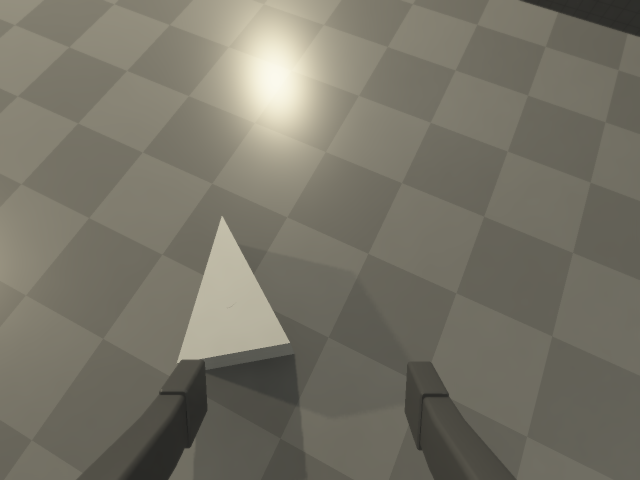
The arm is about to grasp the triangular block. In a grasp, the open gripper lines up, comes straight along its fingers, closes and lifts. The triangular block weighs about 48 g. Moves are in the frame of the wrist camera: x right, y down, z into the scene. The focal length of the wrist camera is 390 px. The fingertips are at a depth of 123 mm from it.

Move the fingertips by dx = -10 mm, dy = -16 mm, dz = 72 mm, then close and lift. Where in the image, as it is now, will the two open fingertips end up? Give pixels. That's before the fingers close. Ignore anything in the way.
(227, 299) and (353, 300)

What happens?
A finger hits the triangular block on the way in.
